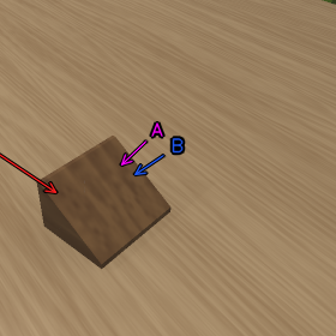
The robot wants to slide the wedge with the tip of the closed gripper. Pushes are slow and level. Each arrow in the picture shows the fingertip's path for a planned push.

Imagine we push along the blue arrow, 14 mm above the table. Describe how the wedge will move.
It slides along with almost no turn.
